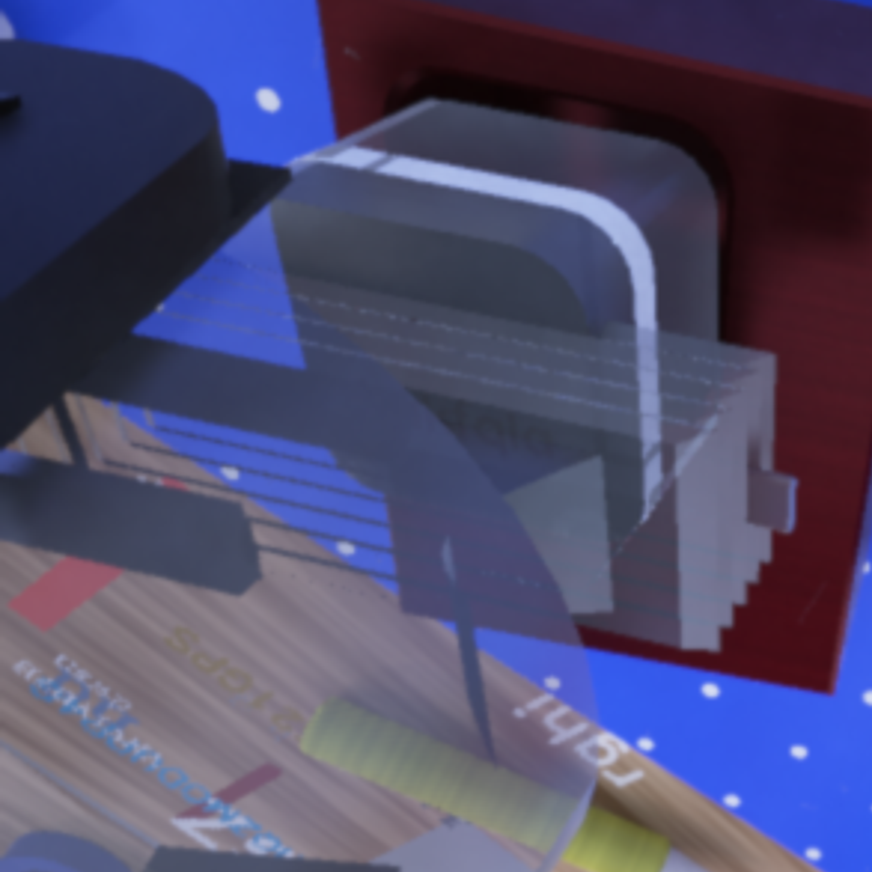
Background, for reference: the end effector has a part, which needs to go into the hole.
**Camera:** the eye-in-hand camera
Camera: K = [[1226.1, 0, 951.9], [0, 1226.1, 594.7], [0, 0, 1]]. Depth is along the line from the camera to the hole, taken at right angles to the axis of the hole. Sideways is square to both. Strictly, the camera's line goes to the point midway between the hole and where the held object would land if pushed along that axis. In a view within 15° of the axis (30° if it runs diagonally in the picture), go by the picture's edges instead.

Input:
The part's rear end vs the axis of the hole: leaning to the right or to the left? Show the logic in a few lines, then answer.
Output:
Tip at x=571, y=279
50 mm back along its center line: x=225, y=564
If it were straight, that would be at x=321, y=597
The difference has a component of 97.5 px to the left
At about 16.67 px/mm, that's 97.5 / 16.67 = 5.8 mm
Its rear end leans asin(5.8 / 50) = 7° that way, so its tip points to the right
So: left
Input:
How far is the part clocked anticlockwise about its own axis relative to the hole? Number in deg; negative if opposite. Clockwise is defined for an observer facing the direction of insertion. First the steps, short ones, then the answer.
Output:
Across its tip, its midline runs from x=558, y=124 to x=582, y=412
Matched to the hole, that would run from x=569, y=126 to x=572, y=410
So it's rolled about 4° anticlockwise
So: 4
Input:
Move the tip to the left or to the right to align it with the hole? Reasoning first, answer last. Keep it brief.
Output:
Tip at x=571, y=279, hole at x=562, y=261
Gap along the axis ≈ 3.7 mm
Pushed straight in, it lands at x=583, y=263
Its miss has a component of 18.1 px to the right
Scale that way ≈ 10.79 px/mm
Offset = 18.1 / 10.79 = 1.7 mm
So: left
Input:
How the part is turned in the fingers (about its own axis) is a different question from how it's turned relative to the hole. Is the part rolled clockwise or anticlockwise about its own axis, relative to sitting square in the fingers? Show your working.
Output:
Across its tip, its midline runs from x=558, y=124 to x=582, y=412
Square in the fingers, that would run from x=569, y=126 to x=573, y=410
So it's rolled about 4° anticlockwise
So: anticlockwise
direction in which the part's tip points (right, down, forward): [0.21, -0.58, 0.79]
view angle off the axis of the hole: 32°
